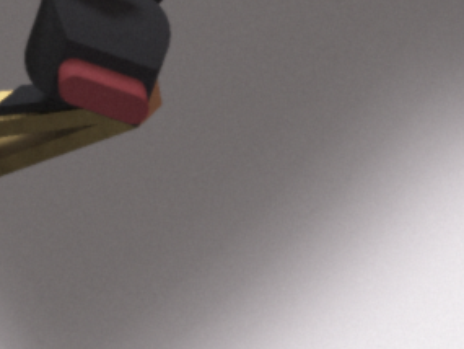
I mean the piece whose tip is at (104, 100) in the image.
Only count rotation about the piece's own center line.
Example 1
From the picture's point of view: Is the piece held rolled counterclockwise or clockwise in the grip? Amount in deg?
31° clockwise

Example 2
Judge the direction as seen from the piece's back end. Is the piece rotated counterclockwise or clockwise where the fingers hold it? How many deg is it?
31° counterclockwise

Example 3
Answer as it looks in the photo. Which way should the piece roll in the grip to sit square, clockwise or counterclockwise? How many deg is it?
31° counterclockwise

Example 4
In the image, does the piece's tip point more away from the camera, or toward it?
Toward
